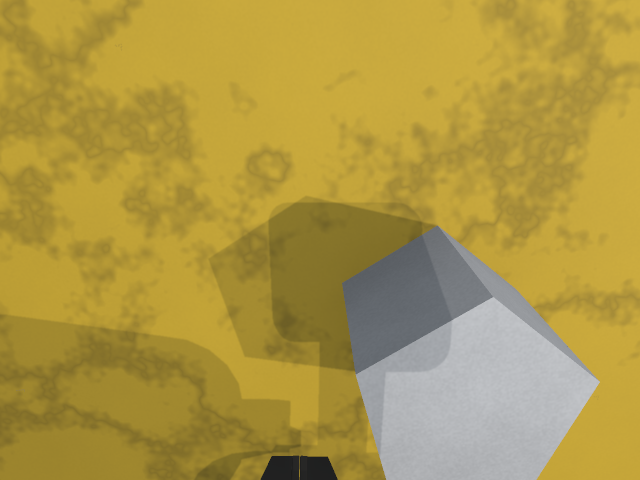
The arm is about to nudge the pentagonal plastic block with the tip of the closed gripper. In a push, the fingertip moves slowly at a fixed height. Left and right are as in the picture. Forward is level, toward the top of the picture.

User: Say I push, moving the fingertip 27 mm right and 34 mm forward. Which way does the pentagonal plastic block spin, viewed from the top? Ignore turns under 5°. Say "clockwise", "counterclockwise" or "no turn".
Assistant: no turn
